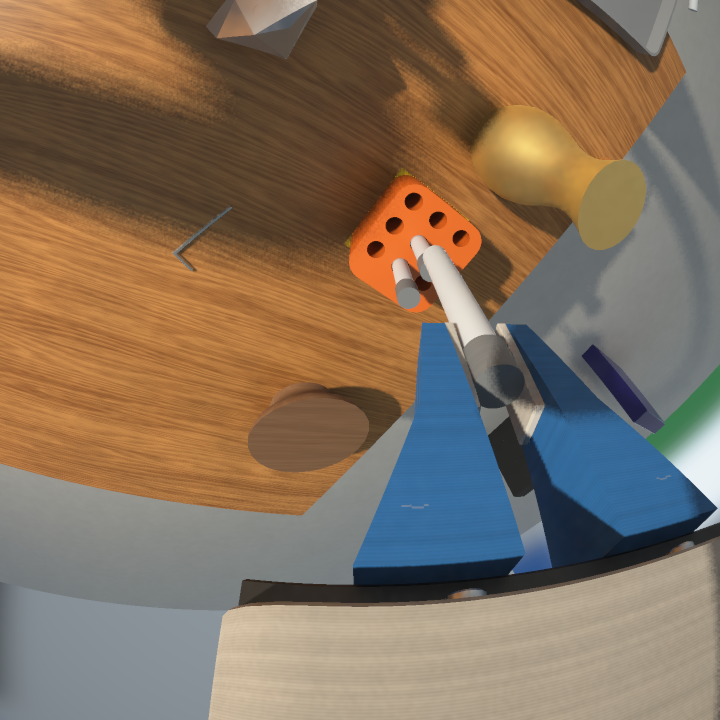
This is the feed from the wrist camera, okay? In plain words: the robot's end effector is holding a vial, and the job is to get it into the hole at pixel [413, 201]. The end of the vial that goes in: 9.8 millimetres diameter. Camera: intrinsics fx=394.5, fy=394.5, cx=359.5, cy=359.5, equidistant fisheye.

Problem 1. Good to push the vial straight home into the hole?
No. Move the vial 1.2 mm to the right and 7.9 mm toward the top of the picture. Then push it straight in.
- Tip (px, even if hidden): (434, 256)
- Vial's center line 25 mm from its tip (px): (446, 279)
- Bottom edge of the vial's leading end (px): (433, 266)
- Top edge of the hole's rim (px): (414, 192)
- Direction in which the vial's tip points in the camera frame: [0.00, -0.55, 0.83]
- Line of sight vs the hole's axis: 13°
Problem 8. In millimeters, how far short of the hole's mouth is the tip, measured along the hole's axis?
Can't tell exactly when looking along the axis: roughly 73 to 97 mm. A look from the side would settle it.
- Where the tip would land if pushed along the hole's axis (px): (411, 214)
